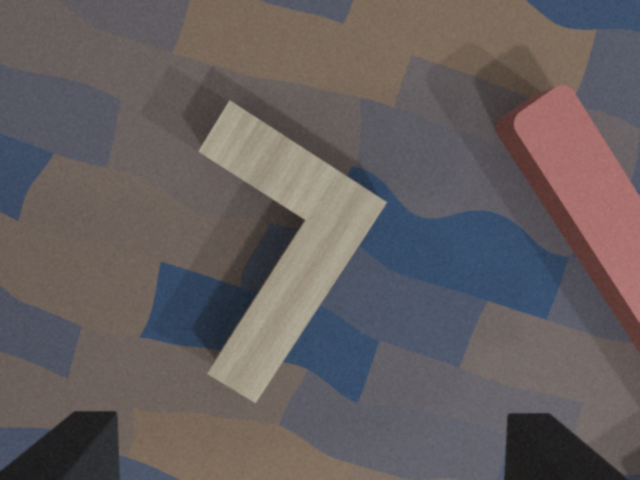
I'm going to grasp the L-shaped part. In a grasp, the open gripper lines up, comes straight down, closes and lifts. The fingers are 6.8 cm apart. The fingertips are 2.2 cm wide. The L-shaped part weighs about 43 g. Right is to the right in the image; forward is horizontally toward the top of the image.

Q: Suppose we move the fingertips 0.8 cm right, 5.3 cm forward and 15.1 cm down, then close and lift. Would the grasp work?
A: No.

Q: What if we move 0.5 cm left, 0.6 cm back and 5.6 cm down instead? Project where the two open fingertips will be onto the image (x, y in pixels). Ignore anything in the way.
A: [171, 383] and [416, 385]

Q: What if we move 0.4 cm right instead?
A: [139, 470] and [524, 472]

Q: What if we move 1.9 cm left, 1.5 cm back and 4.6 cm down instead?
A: [110, 433] and [371, 434]

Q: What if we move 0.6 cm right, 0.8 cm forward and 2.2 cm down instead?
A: [182, 381] and [499, 383]
